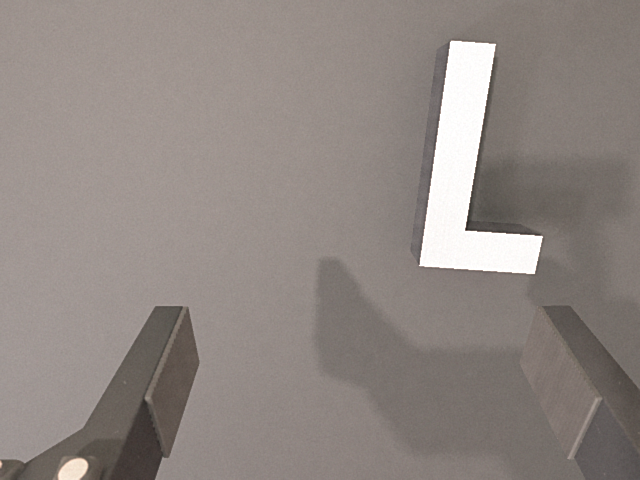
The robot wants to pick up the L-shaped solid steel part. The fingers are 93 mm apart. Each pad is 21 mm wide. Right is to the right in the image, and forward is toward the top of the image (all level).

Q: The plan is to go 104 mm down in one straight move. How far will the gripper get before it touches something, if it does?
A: About 92 mm
